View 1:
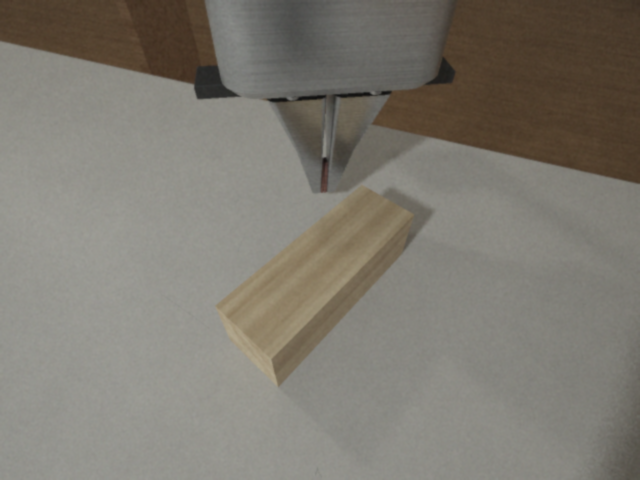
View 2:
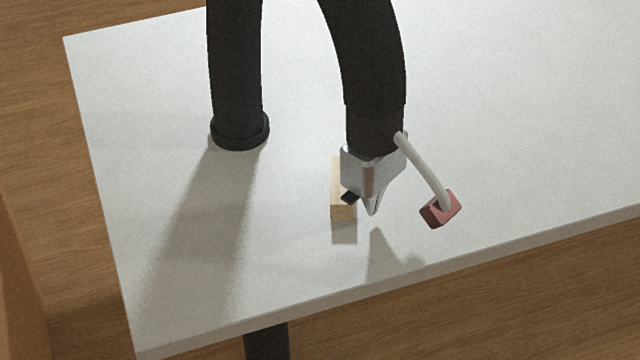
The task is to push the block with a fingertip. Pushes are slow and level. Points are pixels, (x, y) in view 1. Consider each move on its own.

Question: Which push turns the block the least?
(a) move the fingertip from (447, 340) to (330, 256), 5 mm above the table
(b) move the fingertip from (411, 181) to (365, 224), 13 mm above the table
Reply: (b)

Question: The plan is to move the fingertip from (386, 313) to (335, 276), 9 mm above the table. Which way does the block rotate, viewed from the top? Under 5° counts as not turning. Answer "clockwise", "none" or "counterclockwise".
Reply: counterclockwise

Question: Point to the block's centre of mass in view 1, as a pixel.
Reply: (324, 275)

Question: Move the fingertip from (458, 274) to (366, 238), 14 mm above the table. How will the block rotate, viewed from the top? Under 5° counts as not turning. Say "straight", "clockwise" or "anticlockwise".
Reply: anticlockwise

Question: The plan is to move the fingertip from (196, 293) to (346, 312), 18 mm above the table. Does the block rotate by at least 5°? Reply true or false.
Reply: true

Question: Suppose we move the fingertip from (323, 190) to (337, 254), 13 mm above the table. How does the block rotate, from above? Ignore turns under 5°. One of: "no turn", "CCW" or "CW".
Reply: CW
